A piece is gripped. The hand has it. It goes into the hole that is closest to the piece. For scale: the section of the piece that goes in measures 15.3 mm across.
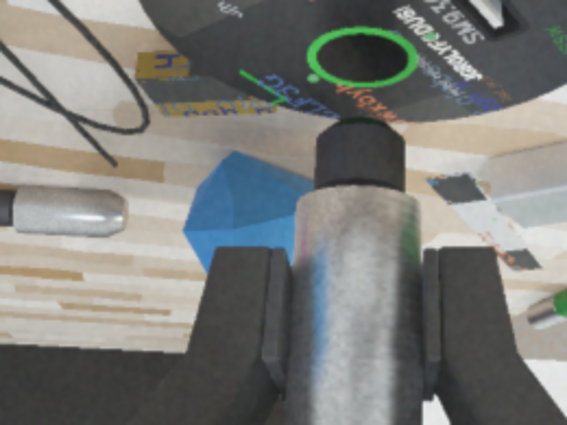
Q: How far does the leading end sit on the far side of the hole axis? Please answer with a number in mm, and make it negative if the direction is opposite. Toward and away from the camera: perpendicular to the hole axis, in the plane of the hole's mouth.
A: 6.7

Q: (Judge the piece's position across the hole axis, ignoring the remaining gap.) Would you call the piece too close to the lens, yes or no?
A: No
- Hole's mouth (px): (362, 59)
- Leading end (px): (361, 130)
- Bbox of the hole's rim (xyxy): [316, 32, 408, 82]
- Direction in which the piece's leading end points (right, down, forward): [0.01, -0.93, 0.36]
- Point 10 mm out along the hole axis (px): (361, 111)
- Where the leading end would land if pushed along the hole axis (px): (362, 79)
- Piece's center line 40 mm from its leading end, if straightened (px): (356, 368)
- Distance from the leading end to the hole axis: 6.7 mm
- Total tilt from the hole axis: 2°
